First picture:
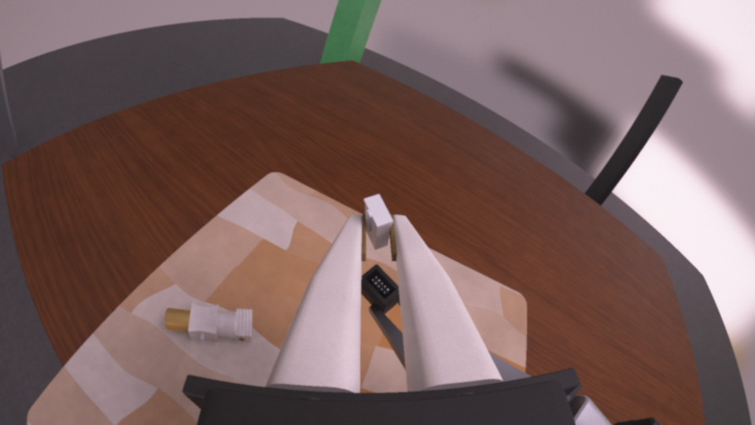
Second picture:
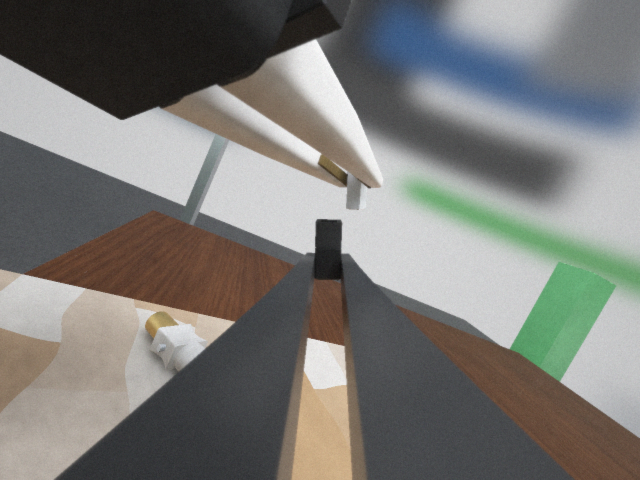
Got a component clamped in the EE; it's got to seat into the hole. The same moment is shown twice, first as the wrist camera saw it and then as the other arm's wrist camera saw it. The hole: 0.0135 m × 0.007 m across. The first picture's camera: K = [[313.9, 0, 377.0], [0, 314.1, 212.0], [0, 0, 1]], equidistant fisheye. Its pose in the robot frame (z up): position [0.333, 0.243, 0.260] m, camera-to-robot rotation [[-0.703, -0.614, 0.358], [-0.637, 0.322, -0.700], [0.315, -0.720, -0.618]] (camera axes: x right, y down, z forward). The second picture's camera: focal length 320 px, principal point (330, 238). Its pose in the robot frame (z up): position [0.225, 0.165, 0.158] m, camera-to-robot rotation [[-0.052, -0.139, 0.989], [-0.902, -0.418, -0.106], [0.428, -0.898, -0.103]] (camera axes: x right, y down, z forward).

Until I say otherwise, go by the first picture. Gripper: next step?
Roll the component 19° counterclockwise, as seen from its back end. Shift the component 4 mm right and 22 mm towards the camera. Then guide it straight in.
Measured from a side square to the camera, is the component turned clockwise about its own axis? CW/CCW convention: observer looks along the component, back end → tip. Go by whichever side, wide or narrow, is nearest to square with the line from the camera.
no
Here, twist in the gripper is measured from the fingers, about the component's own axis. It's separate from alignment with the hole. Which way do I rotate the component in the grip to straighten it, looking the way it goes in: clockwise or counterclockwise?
clockwise
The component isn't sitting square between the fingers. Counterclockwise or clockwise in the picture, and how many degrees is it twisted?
Counterclockwise, 22°
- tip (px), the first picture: (375, 236)
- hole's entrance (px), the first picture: (380, 283)
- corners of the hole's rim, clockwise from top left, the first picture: (365, 278), (376, 268), (396, 289), (384, 299)
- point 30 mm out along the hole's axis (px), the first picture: (383, 257)
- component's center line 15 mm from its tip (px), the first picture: (377, 220)
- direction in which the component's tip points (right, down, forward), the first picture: [-0.05, 0.54, 0.84]
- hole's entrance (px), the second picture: (328, 220)
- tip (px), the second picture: (356, 209)
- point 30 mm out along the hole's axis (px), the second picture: (330, 149)
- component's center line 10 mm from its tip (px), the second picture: (357, 188)
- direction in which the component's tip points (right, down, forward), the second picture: [-0.05, 0.99, 0.14]
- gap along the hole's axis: 5 mm
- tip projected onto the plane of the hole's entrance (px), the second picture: (355, 218)
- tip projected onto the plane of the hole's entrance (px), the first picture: (375, 241)
